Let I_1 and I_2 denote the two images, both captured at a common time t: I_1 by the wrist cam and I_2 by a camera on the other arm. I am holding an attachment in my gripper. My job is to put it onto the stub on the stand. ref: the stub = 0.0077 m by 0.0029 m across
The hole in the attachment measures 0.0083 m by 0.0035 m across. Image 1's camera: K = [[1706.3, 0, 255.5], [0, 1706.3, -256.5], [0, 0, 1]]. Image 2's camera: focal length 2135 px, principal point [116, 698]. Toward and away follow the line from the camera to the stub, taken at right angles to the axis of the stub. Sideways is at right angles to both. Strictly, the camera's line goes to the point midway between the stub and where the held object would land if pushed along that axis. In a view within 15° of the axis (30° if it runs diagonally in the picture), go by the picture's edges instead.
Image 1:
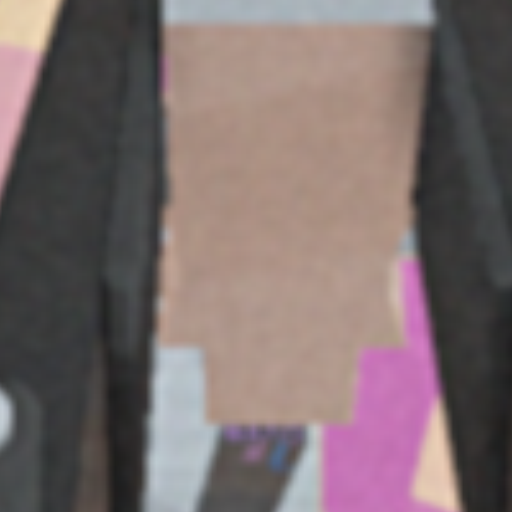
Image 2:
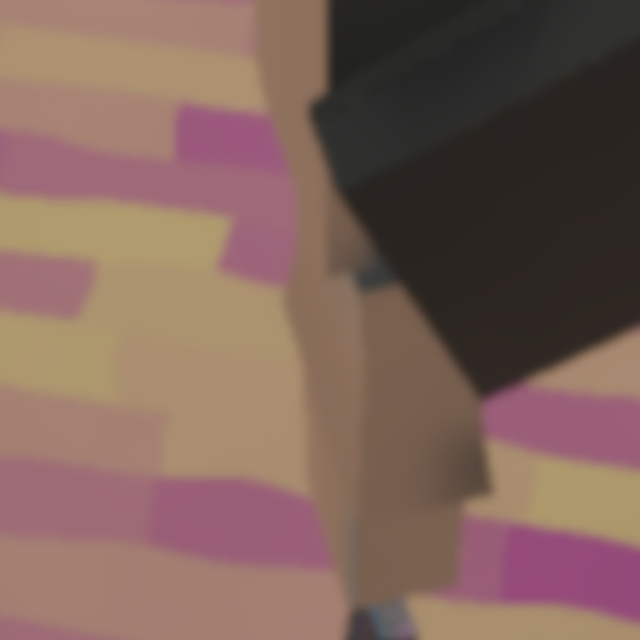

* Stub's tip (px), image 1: [266, 425]
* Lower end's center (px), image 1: [278, 381]
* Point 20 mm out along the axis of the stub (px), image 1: [295, 348]
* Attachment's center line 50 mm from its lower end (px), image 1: [292, 42]
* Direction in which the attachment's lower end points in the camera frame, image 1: [-0.01, 0.73, 0.69]
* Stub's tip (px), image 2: [386, 601]
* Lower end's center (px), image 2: [380, 530]
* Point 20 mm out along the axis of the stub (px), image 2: [420, 403]
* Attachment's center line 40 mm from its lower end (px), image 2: [391, 107]
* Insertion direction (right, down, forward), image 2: [-0.02, 0.64, 0.76]
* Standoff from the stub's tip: 8 mm
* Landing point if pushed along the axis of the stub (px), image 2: [368, 602]
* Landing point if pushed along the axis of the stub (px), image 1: [267, 409]

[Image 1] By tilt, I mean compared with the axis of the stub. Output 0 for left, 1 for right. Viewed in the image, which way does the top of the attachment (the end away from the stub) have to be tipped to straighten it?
1

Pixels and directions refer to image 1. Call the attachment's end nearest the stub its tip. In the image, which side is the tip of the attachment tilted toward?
Right

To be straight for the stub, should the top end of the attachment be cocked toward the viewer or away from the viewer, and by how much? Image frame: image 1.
Toward the viewer, 5°

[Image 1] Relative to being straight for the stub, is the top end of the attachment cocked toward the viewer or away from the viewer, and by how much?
Away from the viewer, 5°

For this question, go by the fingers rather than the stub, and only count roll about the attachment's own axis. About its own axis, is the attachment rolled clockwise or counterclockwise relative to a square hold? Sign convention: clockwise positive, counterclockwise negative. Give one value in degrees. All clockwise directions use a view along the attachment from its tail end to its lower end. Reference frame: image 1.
0

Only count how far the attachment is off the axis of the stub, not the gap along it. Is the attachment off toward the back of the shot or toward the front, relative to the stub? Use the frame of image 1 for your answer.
Toward the back

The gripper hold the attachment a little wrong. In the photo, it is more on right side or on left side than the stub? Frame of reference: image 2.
Left side

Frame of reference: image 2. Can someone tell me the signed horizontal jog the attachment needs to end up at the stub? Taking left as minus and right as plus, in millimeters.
+1 mm
